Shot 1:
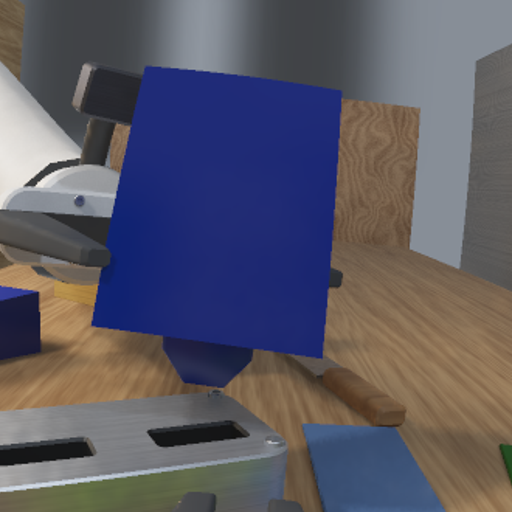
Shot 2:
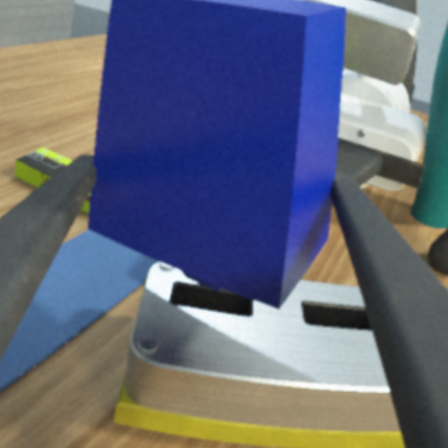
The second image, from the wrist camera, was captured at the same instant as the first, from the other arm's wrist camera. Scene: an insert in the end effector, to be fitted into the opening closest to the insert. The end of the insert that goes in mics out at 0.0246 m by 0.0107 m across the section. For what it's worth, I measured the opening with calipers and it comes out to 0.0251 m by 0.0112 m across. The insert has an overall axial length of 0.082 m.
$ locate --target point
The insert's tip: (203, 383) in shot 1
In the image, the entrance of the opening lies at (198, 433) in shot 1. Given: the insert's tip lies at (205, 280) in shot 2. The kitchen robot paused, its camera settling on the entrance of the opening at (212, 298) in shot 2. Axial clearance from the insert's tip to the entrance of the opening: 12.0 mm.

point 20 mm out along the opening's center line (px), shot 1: (201, 363)
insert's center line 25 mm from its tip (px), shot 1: (215, 294)
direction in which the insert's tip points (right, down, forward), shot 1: [-0.14, 0.95, 0.28]
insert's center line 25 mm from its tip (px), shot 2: (212, 208)
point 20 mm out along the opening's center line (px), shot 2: (224, 248)
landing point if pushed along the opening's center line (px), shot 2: (198, 310)
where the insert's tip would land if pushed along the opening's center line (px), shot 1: (202, 423)
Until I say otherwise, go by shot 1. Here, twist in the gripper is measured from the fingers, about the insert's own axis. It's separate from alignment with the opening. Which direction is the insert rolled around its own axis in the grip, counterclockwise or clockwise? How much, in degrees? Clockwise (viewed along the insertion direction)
27 degrees clockwise
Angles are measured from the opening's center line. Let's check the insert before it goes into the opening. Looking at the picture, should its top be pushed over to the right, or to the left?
Left
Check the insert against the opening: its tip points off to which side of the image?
Left
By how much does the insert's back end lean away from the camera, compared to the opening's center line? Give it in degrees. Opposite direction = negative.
+2
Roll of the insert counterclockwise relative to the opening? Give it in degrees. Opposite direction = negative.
-26
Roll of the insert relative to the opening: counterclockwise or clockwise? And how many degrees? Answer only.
26 degrees clockwise
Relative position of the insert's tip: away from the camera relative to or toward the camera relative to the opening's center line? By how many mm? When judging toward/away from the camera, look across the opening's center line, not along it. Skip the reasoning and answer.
8 mm away
